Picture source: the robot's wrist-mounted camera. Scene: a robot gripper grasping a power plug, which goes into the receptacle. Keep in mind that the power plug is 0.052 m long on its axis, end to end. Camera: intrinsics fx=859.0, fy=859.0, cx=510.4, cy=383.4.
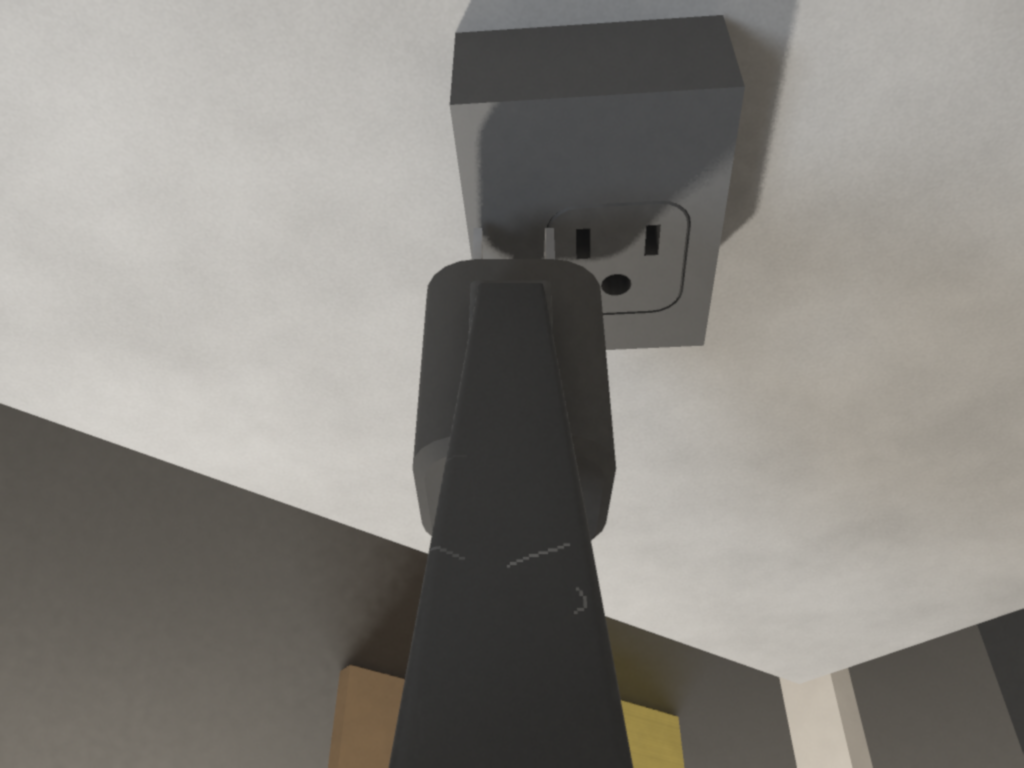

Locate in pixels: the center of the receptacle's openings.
[617, 262]

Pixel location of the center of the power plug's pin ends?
[513, 260]

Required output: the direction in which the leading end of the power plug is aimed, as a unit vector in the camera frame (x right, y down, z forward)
[0.00, -0.79, 0.61]

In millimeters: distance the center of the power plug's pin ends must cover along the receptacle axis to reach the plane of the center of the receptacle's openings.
2.2 mm

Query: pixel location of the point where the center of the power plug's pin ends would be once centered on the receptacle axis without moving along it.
[617, 270]

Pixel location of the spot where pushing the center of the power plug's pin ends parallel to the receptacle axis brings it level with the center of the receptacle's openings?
[513, 252]

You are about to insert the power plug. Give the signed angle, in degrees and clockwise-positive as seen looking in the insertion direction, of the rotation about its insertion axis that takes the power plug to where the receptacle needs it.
-4°

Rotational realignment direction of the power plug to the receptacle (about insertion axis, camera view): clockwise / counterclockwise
counterclockwise

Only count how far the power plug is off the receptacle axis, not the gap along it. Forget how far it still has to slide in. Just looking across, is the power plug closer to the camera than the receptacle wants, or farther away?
closer

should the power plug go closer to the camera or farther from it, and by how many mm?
farther from the camera, 4.4 mm

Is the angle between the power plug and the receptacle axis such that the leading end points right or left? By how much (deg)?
0°

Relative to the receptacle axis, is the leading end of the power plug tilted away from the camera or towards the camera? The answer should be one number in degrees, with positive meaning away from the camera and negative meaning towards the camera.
-1

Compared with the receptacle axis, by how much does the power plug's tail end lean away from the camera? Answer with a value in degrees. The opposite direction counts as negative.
+1

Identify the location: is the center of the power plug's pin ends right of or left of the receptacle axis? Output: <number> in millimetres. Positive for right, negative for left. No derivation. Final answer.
-19.3

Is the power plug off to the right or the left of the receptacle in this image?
The left

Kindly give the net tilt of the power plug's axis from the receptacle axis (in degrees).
1°
